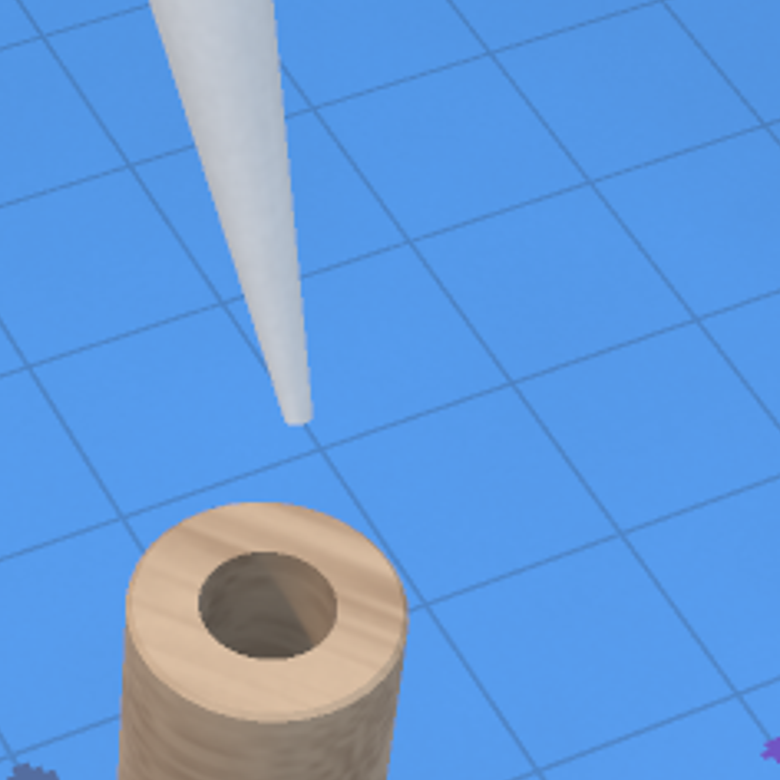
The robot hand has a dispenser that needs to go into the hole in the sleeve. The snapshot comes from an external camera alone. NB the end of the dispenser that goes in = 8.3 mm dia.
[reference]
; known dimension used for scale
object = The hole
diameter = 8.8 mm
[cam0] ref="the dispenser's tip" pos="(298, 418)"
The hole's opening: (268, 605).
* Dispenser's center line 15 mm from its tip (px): (250, 184)
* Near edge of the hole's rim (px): (262, 659)
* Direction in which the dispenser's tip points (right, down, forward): [0.19, 0.85, 0.48]
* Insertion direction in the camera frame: [-0.05, 0.63, 0.78]
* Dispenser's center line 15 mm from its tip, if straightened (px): (316, 236)
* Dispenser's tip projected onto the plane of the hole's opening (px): (277, 638)

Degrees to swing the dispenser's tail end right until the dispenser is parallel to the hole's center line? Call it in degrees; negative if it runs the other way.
15

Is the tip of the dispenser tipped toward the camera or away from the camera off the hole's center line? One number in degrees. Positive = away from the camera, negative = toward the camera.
-21

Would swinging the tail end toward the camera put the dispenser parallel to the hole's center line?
Yes

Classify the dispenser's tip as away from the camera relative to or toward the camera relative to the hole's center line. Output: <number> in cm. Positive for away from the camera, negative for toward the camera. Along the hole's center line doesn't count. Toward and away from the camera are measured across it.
-0.3

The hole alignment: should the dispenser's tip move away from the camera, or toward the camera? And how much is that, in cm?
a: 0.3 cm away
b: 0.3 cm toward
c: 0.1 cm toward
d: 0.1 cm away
a
